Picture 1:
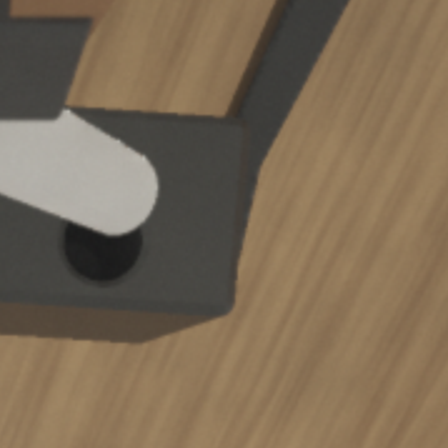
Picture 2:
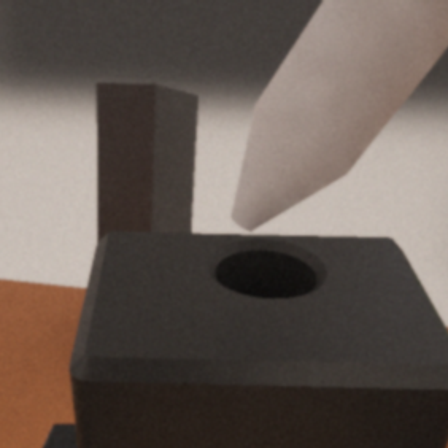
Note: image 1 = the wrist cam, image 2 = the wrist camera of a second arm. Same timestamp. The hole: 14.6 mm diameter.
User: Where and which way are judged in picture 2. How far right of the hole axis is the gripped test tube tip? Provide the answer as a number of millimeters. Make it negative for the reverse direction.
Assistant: -4.0

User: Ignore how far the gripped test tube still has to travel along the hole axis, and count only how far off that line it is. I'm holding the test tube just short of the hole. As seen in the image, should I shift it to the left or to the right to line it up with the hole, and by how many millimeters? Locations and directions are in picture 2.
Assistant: To the right, 4.0 mm

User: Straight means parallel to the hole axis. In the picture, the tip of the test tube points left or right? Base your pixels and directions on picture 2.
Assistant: left

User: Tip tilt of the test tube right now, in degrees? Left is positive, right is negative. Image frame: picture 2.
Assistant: +30°

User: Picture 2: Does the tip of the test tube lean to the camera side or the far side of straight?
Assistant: It leans to the camera side, by 7°.

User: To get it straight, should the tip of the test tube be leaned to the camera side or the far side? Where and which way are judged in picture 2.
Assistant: Lean it 7° to the far side.

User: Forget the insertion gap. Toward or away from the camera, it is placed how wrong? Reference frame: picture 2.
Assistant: Too much toward the camera

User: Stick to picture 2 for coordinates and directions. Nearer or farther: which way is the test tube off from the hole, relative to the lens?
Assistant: Nearer
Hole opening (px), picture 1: [103, 240]
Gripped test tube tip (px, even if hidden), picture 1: [142, 204]
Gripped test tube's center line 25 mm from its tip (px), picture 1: [88, 177]
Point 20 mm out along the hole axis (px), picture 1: [123, 220]
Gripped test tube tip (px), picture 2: [241, 223]
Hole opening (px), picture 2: [266, 266]
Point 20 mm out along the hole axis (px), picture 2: [285, 122]
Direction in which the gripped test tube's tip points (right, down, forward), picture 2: [-0.51, 0.68, 0.53]
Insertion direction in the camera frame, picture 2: [-0.01, 0.77, 0.64]
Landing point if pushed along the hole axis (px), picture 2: [235, 284]
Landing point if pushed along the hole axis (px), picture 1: [132, 214]

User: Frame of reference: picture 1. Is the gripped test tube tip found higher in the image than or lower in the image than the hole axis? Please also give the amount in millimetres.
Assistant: 4.7 mm higher

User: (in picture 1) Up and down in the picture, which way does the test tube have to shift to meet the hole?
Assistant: Down

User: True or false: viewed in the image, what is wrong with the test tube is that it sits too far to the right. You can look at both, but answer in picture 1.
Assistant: True
